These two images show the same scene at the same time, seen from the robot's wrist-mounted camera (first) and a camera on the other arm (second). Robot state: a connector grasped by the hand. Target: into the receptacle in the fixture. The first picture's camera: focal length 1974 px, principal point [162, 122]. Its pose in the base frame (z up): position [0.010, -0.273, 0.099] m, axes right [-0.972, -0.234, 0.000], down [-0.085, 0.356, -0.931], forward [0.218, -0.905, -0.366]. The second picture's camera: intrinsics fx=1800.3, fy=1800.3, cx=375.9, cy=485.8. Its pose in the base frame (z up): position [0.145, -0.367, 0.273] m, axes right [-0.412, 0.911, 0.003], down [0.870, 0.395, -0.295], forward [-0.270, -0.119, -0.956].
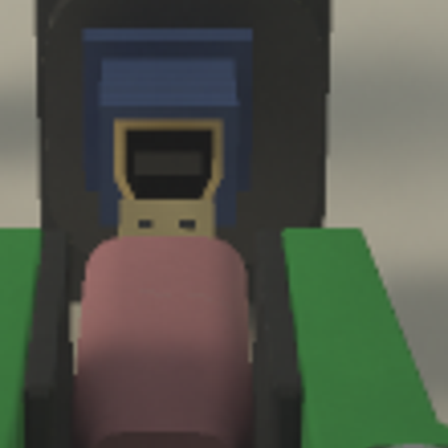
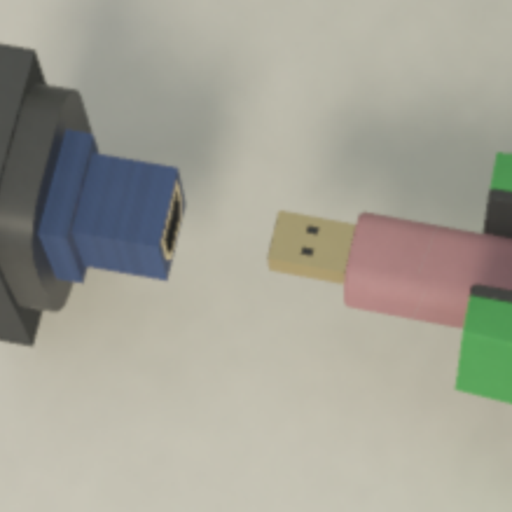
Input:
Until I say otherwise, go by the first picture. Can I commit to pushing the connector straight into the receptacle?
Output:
Yes. It's lined up and straight, so slide it straight in.
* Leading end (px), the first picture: [166, 235]
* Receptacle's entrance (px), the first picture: [168, 167]
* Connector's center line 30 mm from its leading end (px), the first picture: [163, 405]
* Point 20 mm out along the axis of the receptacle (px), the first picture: [168, 256]
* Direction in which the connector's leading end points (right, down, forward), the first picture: [0.01, -0.37, 0.93]
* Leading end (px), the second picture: [273, 244]
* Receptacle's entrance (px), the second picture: [172, 225]
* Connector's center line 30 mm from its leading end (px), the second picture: [470, 281]
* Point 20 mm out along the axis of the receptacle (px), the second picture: [303, 248]
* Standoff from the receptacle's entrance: 15.5 mm
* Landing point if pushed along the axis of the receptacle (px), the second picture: [172, 226]
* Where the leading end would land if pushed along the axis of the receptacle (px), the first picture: [166, 167]
